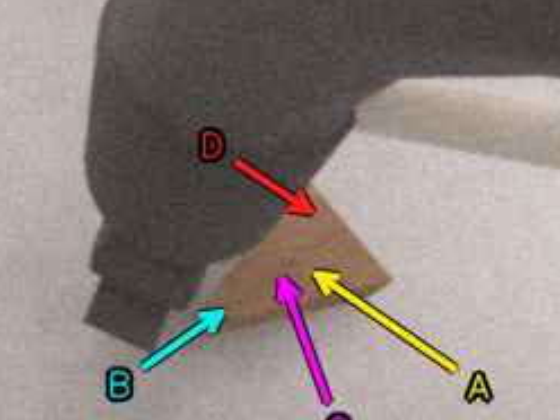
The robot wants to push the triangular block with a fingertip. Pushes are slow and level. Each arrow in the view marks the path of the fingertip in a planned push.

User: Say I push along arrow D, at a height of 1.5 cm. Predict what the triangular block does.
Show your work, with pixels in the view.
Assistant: The push goes from (237, 162) to (309, 210).
In the view, it goes mostly right.
The center of mass is at (286, 266).
The push's line passes above the center of mass.
Pushing right, above the center of mass, turns it clockwise.
Answer: It slides, and turns clockwise by about 35° (seen from above).
